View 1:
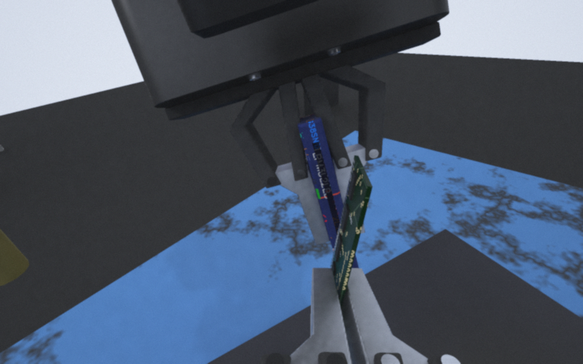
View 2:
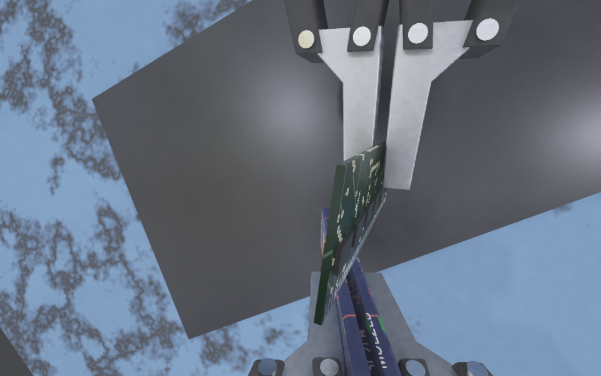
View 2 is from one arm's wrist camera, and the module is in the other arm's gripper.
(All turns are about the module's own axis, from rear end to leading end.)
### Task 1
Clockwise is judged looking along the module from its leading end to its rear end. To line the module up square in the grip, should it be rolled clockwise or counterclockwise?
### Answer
Clockwise
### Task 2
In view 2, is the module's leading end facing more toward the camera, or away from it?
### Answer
Away
